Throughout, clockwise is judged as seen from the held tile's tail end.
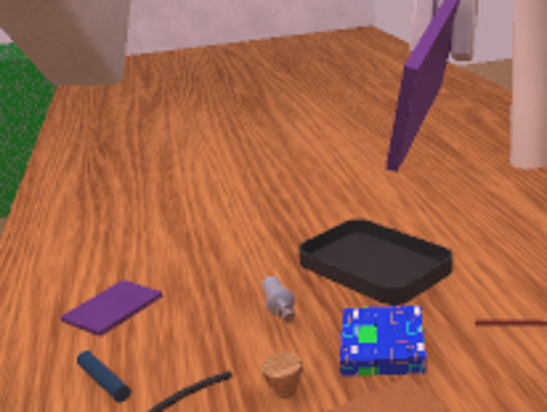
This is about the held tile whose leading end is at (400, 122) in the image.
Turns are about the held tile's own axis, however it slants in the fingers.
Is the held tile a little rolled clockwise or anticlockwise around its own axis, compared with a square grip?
anticlockwise
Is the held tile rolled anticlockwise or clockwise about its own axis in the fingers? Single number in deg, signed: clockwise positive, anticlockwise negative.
-12
